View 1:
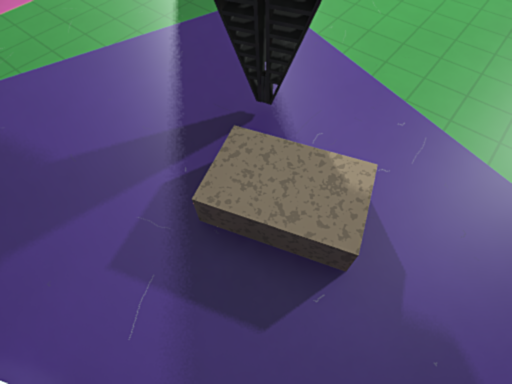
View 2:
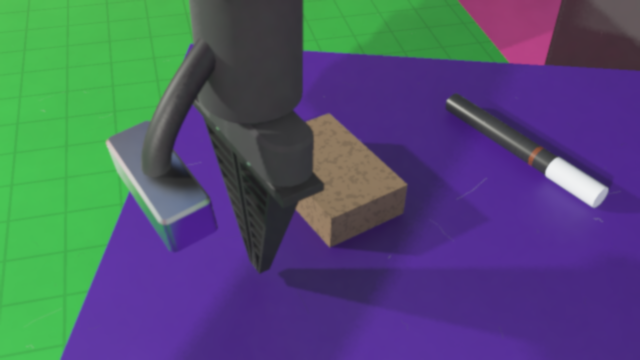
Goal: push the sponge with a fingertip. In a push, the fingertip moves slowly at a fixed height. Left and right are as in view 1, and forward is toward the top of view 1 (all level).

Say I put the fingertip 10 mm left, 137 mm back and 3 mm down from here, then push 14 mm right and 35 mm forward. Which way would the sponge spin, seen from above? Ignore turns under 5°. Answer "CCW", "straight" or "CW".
straight
